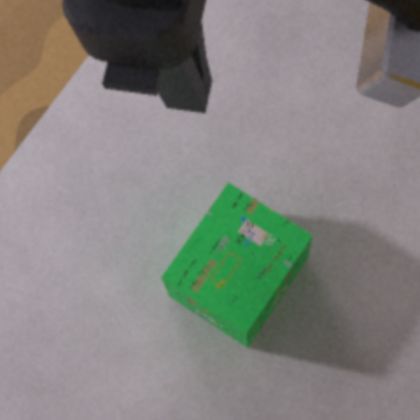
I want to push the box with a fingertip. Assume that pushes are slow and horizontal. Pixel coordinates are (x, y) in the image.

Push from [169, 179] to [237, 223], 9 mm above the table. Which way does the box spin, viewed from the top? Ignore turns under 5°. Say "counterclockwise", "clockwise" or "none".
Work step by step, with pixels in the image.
In the image, it goes mostly right.
The center of mass is at [238, 267]. Projected to the push's height, it's at [239, 273].
The push's line passes above the center of mass.
Pushing right, above the center of mass, turns it clockwise.
Answer: clockwise
